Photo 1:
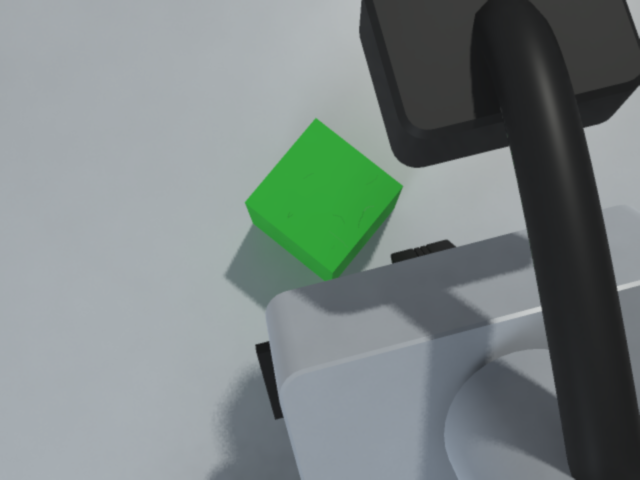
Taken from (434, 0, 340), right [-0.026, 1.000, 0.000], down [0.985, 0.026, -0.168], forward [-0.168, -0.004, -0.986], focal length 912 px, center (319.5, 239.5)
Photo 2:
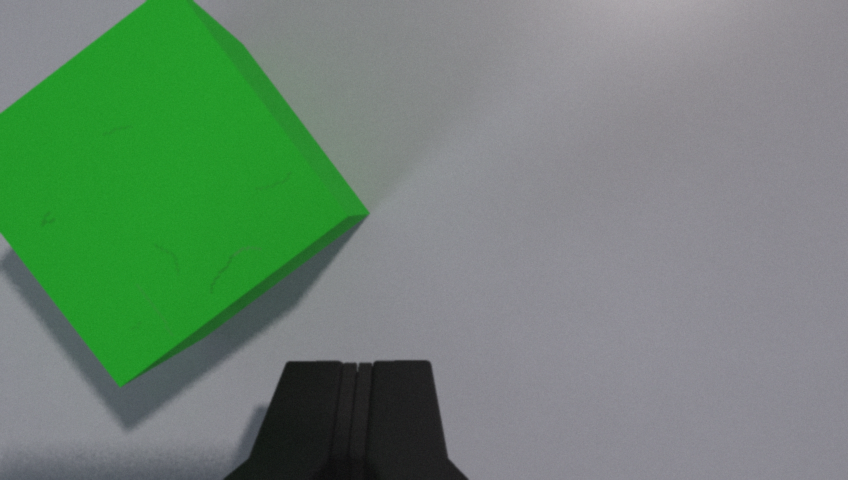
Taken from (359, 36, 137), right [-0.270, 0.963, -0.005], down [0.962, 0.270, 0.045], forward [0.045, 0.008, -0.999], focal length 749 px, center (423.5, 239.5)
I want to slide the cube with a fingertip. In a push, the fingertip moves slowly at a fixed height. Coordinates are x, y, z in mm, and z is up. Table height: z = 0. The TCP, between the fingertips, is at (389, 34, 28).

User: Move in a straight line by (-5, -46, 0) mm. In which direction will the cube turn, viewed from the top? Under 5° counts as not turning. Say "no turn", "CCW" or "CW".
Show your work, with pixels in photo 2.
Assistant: The push goes from (360, 398) to (67, 283).
In photo 2, it goes mostly left.
The center of mass is at (191, 190). Projected to the push's height, it's at (171, 188).
The push's line passes below the center of mass.
Pushing left, below the center of mass, turns it clockwise.
Answer: CW
